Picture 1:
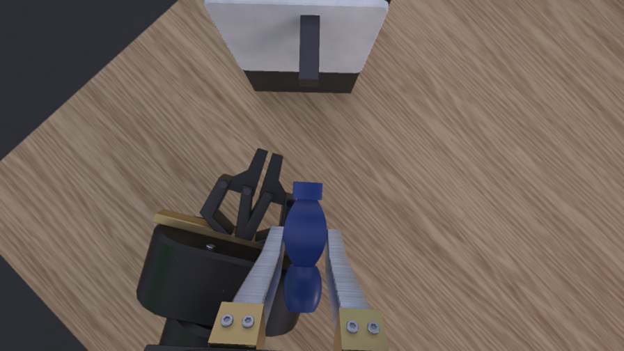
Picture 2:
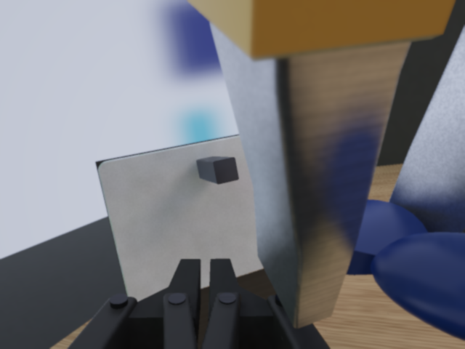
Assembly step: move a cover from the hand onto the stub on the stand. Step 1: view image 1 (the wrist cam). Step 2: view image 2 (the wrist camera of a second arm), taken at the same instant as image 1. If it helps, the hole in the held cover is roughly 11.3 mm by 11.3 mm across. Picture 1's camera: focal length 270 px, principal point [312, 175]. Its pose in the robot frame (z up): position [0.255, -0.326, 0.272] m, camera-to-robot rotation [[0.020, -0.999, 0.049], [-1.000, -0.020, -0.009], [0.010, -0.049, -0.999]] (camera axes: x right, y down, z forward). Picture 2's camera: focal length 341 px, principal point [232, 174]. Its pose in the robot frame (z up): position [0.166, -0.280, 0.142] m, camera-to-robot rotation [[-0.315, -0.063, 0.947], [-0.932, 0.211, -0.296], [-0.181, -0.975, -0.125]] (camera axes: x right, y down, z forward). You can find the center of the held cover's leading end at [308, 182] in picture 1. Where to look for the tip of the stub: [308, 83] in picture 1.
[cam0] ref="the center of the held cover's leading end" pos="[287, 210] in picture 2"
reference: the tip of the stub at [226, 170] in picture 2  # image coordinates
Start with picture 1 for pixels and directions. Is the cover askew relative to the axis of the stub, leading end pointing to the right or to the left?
right

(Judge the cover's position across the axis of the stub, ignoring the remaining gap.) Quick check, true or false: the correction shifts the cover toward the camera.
True

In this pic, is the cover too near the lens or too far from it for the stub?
Too far

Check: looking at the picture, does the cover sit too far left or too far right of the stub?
Too far right

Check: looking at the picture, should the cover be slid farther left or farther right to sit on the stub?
Farther left

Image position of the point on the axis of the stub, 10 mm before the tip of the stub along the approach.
[308, 100]

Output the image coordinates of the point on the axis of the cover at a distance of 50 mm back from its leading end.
[303, 269]

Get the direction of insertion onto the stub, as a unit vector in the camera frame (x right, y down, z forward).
[0.02, -1.00, 0.05]

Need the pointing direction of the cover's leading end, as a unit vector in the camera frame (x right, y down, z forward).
[0.06, -1.00, 0.06]

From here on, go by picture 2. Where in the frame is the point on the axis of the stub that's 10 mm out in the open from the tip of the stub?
[233, 172]

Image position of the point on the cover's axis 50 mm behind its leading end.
[418, 259]

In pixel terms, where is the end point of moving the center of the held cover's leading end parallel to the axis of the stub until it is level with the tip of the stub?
[231, 190]

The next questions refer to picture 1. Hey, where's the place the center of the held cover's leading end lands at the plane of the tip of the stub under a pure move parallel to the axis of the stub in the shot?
[310, 89]

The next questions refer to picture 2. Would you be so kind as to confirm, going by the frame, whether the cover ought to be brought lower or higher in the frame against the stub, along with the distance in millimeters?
Higher, 8.2 mm

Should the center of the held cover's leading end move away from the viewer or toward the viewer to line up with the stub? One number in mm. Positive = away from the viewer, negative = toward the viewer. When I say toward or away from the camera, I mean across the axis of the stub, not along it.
-5.1
